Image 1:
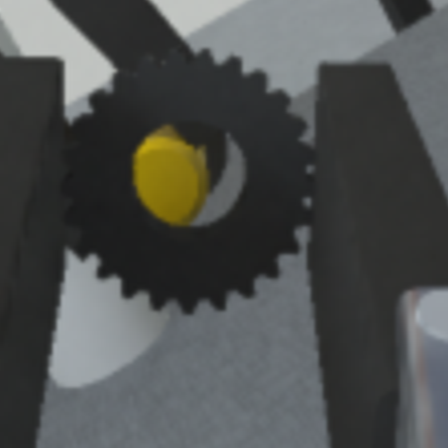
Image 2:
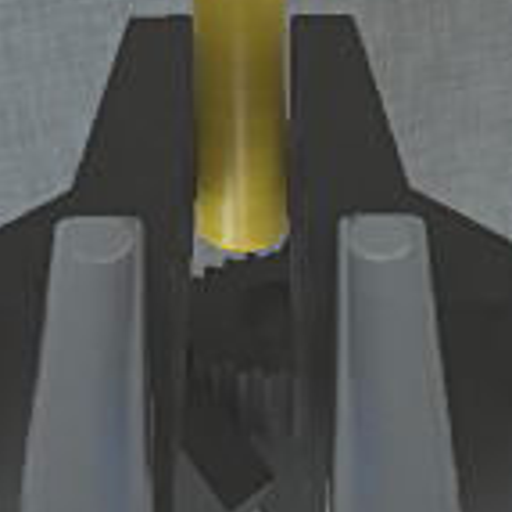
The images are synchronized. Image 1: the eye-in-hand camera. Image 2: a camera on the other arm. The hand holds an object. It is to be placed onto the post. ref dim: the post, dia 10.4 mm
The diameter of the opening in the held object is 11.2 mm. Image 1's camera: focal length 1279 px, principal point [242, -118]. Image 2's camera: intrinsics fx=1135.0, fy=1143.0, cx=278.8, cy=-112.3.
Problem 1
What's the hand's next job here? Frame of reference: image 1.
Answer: Shift the object 3 mm to the left and 3 mm toward the bottom of the picture. Then push it straight on.
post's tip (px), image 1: [160, 186]
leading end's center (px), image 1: [189, 170]
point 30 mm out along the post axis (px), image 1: [152, 220]
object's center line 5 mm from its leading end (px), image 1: [189, 176]
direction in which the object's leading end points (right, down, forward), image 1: [-0.04, 0.11, 0.99]
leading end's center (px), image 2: [278, 308]
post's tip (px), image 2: [242, 232]
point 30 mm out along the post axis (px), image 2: [246, 458]
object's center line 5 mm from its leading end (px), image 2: [277, 345]
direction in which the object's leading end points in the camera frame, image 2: [0.01, -0.97, -0.24]
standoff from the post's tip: 10 mm
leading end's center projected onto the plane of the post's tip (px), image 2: [277, 230]
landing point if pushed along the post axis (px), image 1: [189, 162]
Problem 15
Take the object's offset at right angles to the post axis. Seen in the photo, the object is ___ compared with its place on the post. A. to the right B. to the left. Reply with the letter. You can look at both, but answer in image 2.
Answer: A
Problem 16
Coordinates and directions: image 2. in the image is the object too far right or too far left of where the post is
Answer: too far right
